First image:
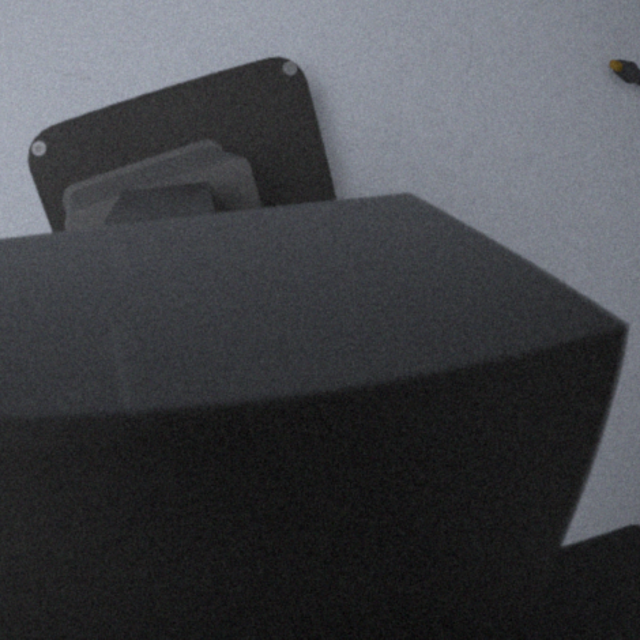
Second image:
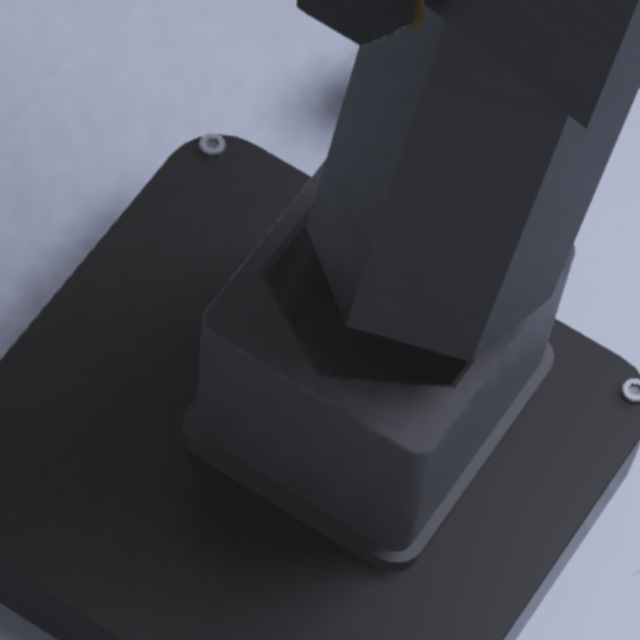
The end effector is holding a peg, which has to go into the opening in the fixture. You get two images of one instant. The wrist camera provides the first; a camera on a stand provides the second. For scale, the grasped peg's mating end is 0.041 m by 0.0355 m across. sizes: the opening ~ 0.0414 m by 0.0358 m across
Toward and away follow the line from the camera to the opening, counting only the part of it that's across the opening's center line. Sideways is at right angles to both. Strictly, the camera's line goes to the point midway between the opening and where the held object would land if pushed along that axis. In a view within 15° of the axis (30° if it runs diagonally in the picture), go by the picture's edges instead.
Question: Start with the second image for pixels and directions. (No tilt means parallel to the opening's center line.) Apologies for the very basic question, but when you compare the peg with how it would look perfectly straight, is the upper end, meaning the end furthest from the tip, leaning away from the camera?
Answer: Yes
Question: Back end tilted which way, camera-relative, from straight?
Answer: Away from the camera.
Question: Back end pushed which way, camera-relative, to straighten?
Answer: Toward the camera.
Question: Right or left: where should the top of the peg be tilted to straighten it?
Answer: left
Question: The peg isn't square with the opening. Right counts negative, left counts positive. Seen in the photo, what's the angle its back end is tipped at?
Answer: -5°
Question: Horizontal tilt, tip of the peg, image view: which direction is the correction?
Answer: Right
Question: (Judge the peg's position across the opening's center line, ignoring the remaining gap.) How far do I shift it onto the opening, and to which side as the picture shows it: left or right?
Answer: 5.3 mm to the left
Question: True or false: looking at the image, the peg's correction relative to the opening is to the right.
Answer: False
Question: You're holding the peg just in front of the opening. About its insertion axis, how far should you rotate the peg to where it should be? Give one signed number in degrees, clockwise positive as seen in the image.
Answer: -10°
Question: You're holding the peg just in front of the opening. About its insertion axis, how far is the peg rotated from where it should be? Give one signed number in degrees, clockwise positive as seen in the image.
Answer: +10°
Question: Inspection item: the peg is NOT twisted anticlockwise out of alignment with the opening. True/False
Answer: True
